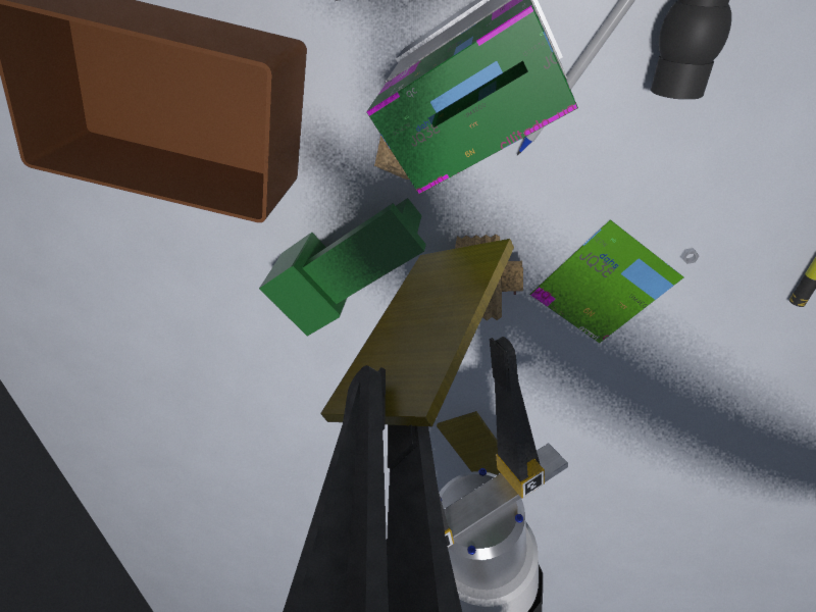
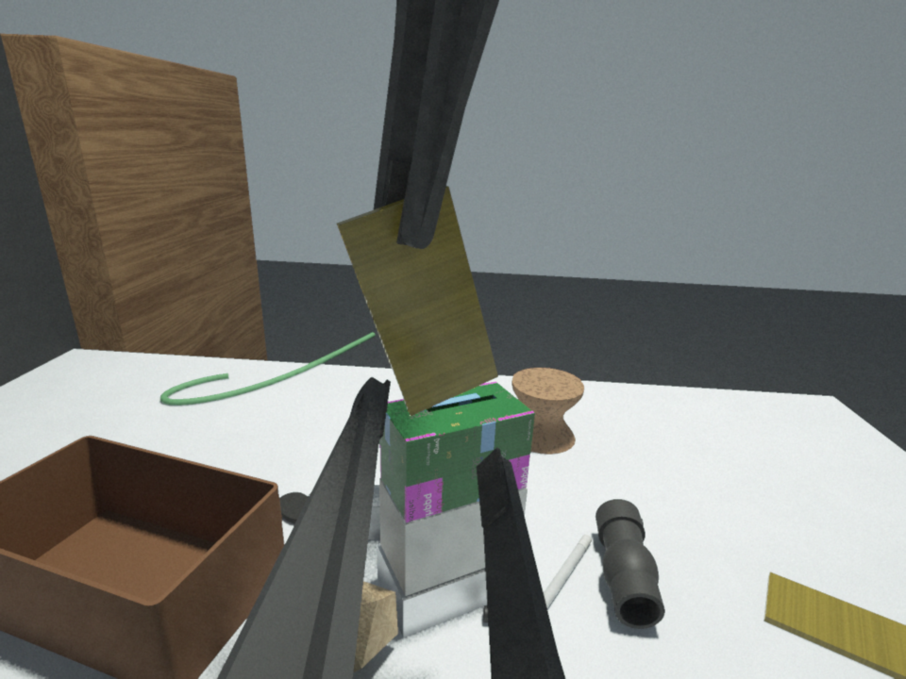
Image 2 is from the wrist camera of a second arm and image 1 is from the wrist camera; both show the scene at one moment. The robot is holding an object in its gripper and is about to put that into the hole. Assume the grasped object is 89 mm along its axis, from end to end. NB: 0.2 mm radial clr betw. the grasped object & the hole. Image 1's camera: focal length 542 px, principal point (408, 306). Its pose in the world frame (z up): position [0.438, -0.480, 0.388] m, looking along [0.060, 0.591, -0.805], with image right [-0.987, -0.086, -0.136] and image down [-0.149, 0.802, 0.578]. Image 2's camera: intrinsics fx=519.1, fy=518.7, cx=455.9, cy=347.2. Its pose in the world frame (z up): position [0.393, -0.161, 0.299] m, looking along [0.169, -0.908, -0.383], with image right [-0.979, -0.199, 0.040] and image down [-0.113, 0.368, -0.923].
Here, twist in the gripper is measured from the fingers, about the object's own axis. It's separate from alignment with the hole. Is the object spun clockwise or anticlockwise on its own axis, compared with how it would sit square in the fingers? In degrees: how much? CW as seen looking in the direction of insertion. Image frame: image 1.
22.3 degrees clockwise

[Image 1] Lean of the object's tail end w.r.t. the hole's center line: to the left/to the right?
left

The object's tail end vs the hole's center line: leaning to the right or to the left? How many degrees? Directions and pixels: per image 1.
15.2 degrees left

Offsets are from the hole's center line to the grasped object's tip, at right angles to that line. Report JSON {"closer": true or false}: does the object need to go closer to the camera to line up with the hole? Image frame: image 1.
{"closer": true}

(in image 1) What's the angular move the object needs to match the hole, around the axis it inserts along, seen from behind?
5.7 degrees counterclockwise

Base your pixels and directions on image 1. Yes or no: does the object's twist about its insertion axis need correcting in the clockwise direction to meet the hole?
No

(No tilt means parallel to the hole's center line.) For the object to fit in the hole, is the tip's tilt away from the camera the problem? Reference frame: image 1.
No
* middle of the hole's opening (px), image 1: (476, 95)
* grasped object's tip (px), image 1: (464, 251)
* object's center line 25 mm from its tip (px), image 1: (443, 289)
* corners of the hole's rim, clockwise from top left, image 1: (427, 117), (523, 60), (528, 71), (433, 127)
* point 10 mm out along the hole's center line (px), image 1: (475, 102)
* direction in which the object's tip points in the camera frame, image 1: [0.40, -0.66, 0.63]
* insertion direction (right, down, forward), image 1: [0.14, -0.58, 0.80]
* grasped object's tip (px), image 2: (453, 394)
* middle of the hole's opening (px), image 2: (462, 403)
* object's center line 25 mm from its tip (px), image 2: (439, 348)
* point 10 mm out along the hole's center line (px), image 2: (462, 387)
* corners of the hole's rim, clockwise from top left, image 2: (425, 408), (493, 394), (497, 398), (428, 412)
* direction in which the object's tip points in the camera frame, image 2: [0.25, 0.83, 0.49]
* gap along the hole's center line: 33.7 mm
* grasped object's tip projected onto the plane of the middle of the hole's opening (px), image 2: (451, 456)
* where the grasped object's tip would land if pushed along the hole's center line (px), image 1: (468, 215)

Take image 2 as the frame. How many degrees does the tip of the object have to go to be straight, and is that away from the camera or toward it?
8.7°, toward the camera

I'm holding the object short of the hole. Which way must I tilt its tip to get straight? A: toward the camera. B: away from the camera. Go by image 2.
A
